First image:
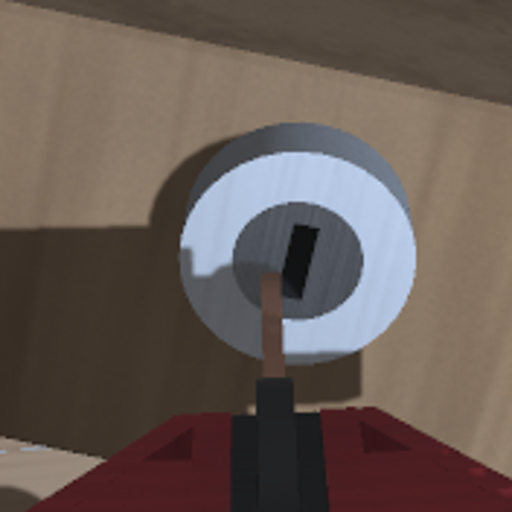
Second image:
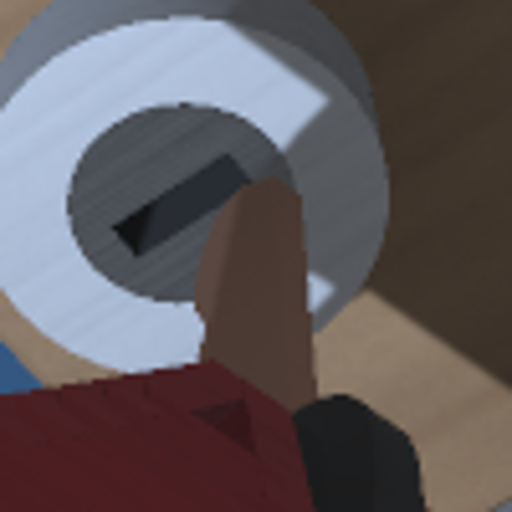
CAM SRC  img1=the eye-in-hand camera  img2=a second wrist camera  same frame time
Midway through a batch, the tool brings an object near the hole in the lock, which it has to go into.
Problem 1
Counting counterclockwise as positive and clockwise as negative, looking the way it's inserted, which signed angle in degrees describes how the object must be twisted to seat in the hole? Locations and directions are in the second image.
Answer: -14.2°
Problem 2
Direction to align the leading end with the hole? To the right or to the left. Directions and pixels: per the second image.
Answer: Left
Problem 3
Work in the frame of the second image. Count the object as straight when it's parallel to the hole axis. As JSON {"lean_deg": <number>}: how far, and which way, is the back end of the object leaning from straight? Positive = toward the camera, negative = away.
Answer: {"lean_deg": 1.7}
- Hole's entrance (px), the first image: (297,262)
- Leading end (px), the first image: (270,282)
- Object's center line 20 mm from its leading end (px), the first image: (274,379)
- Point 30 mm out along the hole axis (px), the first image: (296,413)
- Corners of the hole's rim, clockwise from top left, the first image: (293,222), (319,228), (301,300), (276,295)
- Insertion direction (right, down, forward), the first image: [0.04, -0.32, 0.95]
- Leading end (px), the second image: (243,208)
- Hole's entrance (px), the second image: (182,205)
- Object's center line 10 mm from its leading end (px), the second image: (246,288)
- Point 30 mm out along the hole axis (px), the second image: (194,490)
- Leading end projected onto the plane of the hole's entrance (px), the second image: (243,207)
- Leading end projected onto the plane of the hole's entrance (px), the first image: (270,281)
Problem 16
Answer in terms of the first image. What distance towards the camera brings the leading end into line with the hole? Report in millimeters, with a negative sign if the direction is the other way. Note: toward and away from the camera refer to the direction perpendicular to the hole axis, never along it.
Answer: 2.4
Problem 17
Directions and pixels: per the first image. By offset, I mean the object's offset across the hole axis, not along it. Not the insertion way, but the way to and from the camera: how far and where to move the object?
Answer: 2.4 mm closer to the camera
